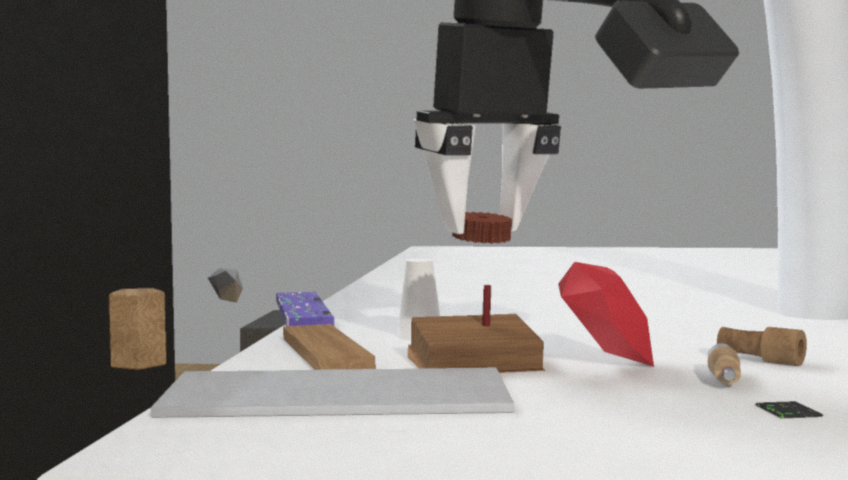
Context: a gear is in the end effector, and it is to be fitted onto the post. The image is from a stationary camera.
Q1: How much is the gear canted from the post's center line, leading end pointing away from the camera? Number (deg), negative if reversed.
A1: -1.4
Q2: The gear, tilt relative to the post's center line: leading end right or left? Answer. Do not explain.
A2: Left
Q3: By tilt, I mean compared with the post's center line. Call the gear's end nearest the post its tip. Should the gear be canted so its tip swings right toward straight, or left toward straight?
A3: Right
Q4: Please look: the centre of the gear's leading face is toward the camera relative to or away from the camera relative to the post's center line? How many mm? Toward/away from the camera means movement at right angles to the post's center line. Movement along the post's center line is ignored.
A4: Unclear from this view: probably between 0.0 mm and 10.0 mm away. I'd look again from closer, or from another side.
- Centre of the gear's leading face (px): (481, 237)
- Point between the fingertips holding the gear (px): (481, 230)
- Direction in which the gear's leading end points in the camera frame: [-0.06, 0.98, 0.20]
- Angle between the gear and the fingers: 0.0 degrees
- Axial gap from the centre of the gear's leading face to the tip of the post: 28.6 mm
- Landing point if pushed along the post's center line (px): (479, 283)
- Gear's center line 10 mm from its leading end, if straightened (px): (481, 221)
